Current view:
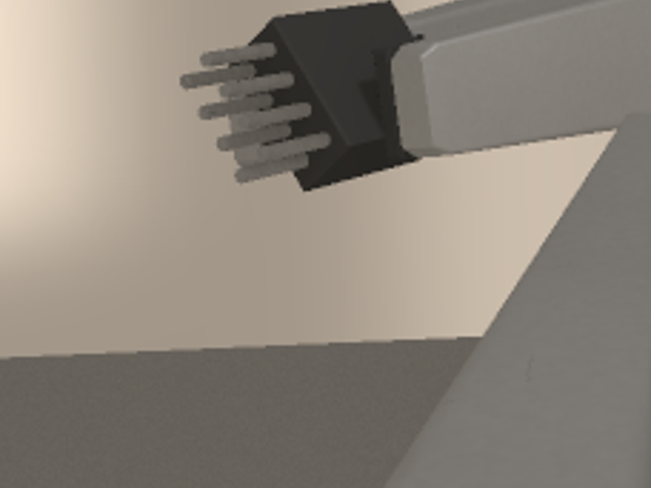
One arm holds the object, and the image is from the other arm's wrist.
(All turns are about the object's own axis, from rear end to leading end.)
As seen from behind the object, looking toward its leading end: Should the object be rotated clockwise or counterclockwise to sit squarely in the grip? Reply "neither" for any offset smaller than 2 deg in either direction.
counterclockwise
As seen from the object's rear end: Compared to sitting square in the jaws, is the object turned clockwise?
yes
